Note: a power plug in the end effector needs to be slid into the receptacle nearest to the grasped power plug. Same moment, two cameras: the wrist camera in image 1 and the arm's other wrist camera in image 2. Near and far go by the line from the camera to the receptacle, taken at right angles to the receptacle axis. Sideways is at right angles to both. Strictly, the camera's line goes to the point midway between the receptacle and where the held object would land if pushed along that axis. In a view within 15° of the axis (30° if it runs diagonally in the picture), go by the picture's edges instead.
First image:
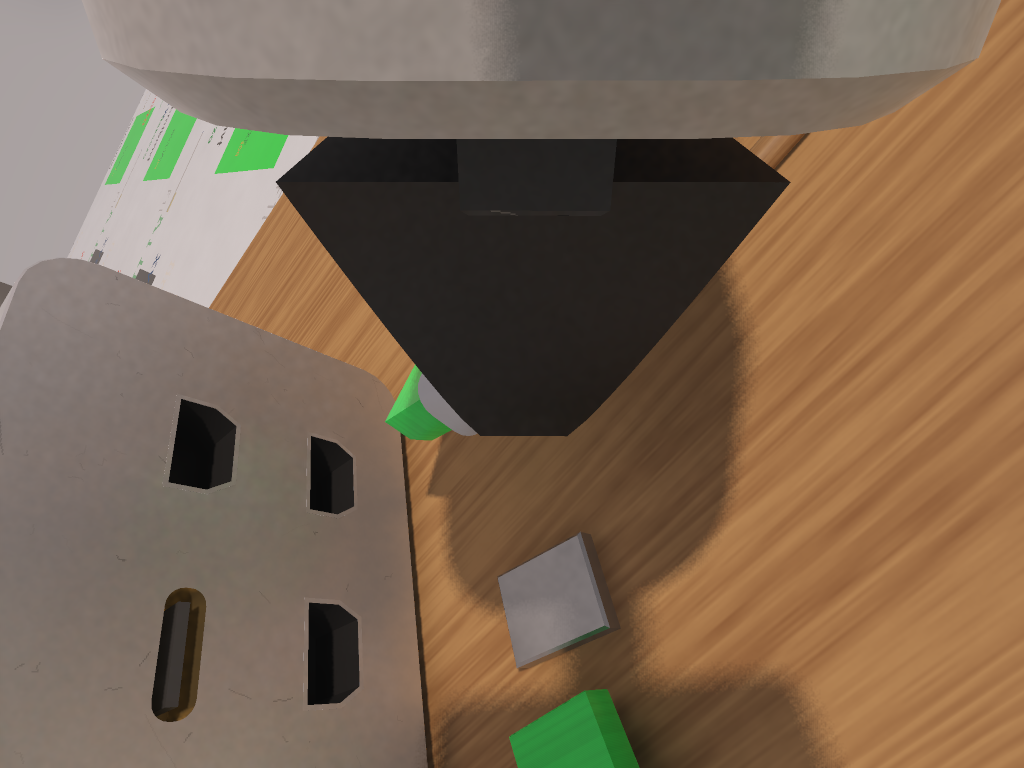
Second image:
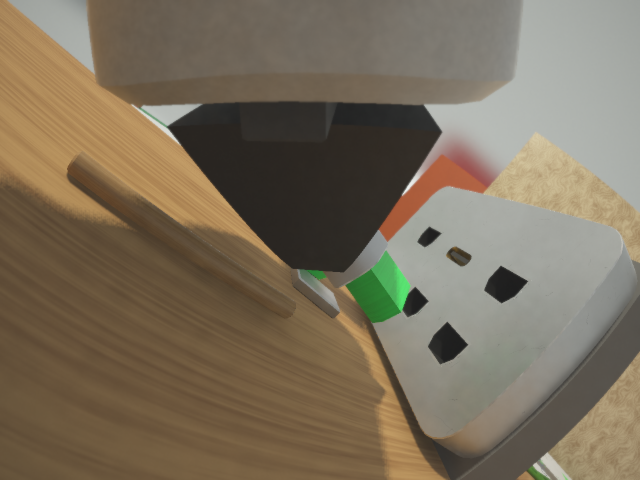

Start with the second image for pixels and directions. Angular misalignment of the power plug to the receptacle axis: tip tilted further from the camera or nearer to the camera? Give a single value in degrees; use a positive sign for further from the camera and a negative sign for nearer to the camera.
-11
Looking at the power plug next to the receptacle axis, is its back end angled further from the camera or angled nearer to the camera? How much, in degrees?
11° further
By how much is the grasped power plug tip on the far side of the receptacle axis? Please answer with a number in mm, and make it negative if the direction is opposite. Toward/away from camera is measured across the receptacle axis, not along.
-4.8
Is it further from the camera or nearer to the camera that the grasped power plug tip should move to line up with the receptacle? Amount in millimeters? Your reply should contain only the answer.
4.8 mm further
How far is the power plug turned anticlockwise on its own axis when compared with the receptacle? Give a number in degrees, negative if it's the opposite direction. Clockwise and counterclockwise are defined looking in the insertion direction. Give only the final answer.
-23
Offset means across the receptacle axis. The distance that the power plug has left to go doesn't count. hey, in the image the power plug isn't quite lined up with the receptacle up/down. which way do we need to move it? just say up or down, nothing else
up
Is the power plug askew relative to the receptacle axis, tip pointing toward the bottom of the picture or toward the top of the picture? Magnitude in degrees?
11° down
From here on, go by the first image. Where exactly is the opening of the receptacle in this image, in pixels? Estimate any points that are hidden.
(332, 476)
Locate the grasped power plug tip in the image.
(421, 404)
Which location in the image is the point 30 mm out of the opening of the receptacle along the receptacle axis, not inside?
(415, 420)
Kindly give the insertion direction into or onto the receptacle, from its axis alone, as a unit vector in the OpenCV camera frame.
[-0.73, 0.47, 0.49]
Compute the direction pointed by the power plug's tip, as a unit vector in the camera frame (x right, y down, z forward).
[-0.63, 0.35, 0.70]
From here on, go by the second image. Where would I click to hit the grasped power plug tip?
(391, 306)
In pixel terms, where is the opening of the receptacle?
(445, 344)
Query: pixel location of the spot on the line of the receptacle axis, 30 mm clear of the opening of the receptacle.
(393, 294)
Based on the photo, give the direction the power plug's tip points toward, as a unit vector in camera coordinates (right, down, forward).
[0.58, 0.81, 0.03]
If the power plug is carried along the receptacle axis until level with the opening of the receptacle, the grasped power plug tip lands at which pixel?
(445, 355)
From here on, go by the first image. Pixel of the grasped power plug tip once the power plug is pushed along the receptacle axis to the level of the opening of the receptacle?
(341, 459)
